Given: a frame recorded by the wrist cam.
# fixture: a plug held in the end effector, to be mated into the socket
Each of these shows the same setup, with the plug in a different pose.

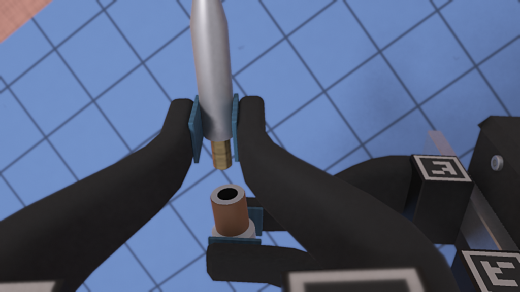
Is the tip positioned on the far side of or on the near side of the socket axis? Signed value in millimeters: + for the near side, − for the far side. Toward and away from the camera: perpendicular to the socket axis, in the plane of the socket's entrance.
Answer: 0
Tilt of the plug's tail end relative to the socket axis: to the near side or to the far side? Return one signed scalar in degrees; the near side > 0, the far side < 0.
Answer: 2
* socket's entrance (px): [227, 194]
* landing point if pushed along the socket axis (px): [227, 194]
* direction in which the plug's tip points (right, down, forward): [0.04, 0.85, 0.53]

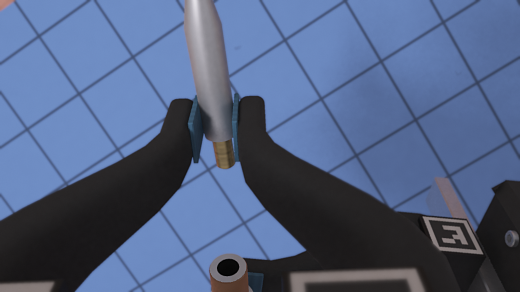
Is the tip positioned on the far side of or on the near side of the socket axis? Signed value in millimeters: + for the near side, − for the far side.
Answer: -19
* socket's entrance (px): [228, 267]
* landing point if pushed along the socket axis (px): [230, 217]
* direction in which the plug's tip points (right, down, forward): [0.09, 0.82, 0.56]

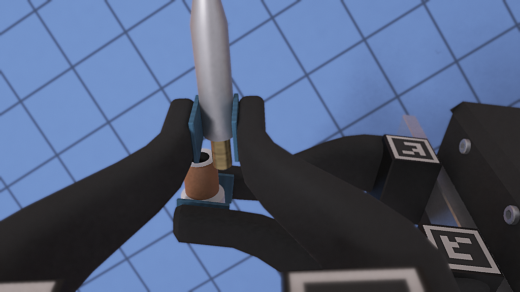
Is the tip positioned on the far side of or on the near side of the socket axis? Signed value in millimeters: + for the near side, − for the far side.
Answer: 7
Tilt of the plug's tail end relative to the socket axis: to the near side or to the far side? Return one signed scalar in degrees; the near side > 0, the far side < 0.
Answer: 0
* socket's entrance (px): [199, 157]
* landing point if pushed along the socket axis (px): [223, 168]
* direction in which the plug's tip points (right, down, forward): [0.04, 0.85, 0.53]

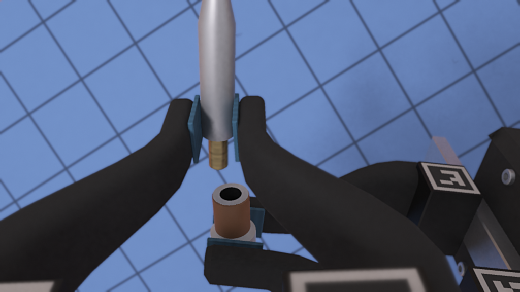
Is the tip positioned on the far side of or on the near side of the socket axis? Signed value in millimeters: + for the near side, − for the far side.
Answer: -6
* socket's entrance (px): [230, 193]
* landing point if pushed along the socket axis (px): [219, 181]
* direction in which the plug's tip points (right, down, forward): [-0.04, 0.85, 0.53]

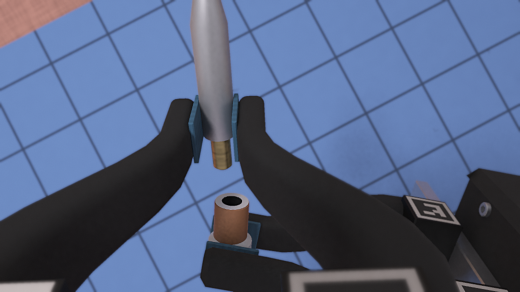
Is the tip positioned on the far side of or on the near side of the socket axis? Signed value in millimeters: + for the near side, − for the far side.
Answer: 2
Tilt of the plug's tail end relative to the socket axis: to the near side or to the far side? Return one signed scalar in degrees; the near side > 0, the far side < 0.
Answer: 9
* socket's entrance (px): [232, 200]
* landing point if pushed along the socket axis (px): [221, 204]
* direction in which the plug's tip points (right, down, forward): [0.04, 0.85, 0.53]
